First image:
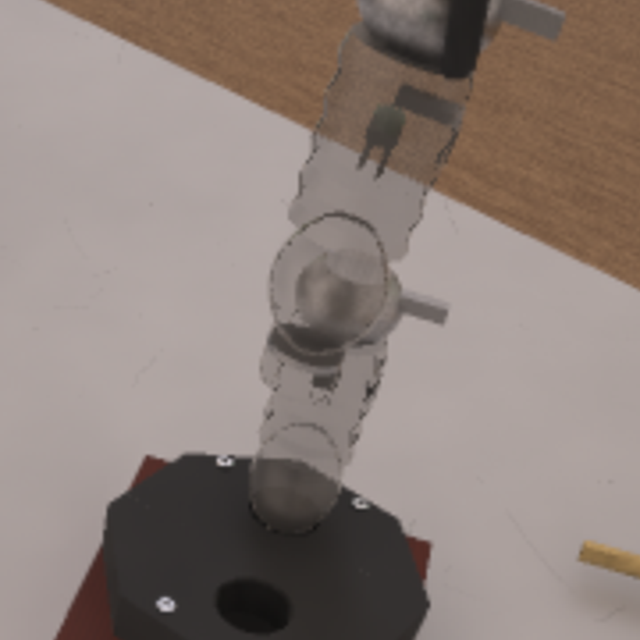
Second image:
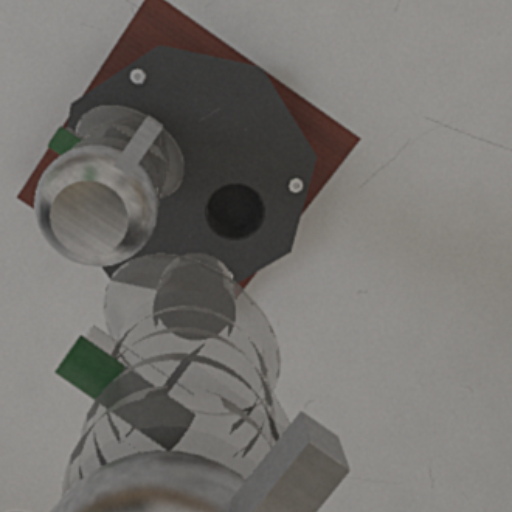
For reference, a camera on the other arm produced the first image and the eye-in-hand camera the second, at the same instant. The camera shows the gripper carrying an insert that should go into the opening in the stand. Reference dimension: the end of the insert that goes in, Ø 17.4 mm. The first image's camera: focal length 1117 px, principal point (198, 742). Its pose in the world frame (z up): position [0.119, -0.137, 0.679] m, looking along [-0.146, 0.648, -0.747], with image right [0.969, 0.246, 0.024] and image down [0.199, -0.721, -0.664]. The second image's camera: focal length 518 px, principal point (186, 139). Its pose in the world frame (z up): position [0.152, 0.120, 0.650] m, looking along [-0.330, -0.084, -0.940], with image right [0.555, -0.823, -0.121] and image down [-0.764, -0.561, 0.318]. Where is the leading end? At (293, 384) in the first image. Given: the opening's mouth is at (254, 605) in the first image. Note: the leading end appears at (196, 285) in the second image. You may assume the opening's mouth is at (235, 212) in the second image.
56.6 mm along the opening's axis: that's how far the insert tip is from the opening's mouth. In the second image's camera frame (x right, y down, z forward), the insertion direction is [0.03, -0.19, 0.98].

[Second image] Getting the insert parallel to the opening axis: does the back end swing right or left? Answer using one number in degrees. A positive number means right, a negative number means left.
1.0
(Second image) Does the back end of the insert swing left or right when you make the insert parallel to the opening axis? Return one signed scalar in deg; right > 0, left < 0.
1.0
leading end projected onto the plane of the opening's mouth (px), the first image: (241, 571)
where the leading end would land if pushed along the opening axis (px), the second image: (198, 208)
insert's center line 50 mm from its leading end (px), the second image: (183, 419)
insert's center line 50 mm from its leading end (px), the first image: (375, 155)
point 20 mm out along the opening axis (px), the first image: (271, 546)
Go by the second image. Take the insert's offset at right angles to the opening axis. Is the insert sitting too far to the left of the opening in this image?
Yes
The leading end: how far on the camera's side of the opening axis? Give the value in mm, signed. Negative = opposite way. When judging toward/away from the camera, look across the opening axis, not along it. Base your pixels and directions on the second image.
2.4
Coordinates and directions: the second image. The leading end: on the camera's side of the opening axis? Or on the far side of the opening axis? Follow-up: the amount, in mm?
camera's side, 2.4 mm
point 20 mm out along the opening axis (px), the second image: (238, 233)
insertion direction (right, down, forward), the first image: [-0.18, 0.62, 0.76]
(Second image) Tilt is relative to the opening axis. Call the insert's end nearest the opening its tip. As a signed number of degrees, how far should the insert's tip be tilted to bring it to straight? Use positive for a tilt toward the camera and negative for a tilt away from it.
+5.7°
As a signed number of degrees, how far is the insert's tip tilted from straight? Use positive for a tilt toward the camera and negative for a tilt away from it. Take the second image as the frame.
-5.7°
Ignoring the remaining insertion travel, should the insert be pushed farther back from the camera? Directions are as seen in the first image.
No.
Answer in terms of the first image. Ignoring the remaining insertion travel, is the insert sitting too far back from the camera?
Yes.
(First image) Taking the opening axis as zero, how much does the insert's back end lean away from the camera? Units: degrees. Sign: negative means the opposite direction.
4.3
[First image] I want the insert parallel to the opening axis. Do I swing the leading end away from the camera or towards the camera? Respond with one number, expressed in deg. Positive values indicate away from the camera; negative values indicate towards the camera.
4.3
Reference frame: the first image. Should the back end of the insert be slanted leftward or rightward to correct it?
It should be slanted leftward.
